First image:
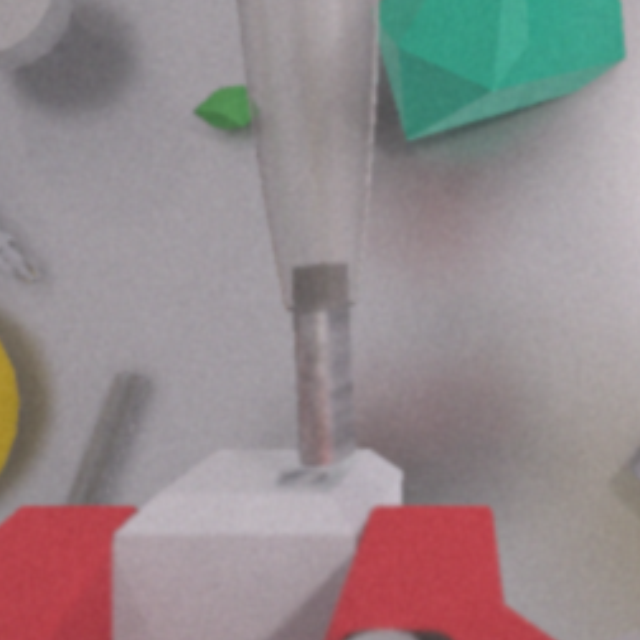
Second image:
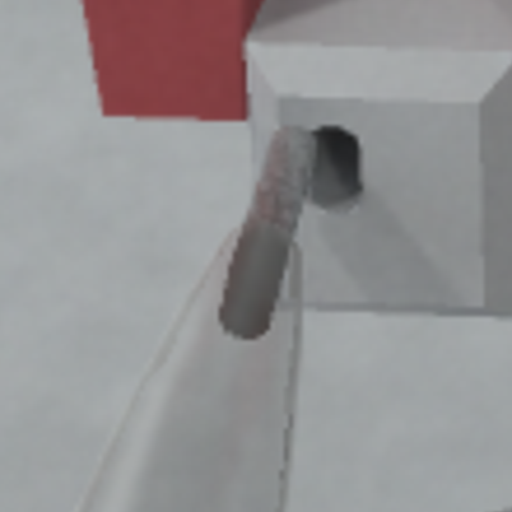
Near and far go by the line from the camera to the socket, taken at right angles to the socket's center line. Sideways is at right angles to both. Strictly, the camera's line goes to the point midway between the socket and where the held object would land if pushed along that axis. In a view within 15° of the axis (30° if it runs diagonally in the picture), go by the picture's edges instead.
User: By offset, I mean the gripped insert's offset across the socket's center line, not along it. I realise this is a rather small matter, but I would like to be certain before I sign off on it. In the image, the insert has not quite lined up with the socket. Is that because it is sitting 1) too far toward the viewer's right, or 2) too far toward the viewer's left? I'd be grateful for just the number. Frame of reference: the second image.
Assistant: 2

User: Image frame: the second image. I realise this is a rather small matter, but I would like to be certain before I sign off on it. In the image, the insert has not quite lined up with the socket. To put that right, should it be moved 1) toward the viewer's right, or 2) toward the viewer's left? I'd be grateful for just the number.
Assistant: 1

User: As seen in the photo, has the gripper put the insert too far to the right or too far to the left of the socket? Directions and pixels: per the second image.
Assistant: It has put it too far to the left.

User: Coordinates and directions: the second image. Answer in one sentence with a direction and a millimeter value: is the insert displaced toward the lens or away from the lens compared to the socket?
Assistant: It is displaced 0.6 mm toward the lens.

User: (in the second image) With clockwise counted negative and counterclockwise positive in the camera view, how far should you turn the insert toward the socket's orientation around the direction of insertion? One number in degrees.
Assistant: +14°

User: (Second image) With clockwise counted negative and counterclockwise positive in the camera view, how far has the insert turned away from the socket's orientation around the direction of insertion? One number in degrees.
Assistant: -14°

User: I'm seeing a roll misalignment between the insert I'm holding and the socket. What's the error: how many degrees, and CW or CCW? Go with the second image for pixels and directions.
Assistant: 14° CW

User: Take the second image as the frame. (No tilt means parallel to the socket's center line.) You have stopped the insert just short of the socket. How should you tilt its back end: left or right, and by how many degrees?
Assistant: Left, 3°

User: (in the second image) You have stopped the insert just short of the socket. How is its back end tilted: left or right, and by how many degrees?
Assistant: Right, 3°
